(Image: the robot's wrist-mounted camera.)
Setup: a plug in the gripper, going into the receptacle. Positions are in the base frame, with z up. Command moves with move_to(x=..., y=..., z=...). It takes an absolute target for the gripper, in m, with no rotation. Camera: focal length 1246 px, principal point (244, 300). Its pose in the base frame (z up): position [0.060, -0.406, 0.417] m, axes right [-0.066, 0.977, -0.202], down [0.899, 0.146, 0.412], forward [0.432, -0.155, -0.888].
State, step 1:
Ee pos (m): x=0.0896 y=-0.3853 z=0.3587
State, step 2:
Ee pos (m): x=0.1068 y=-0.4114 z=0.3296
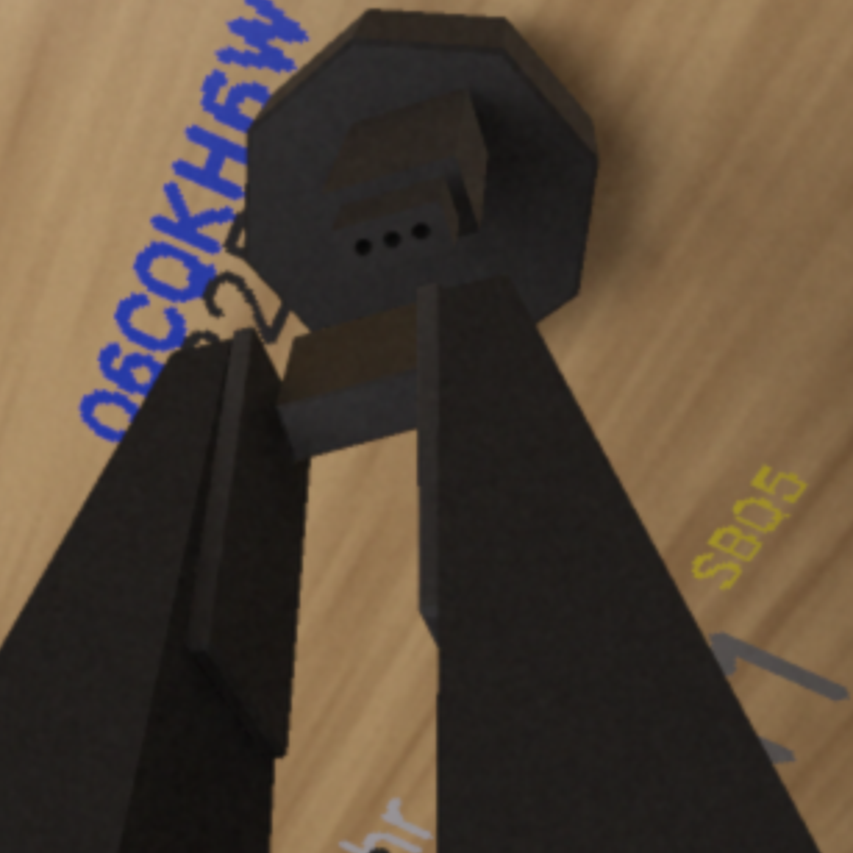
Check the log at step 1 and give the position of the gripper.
x=0.0896 y=-0.3853 z=0.3587
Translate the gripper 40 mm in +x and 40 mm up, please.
move_to(x=0.1468, y=-0.4114, z=0.3696)
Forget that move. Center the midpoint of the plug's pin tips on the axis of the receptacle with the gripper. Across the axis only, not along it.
move_to(x=0.1077, y=-0.4106, z=0.3296)
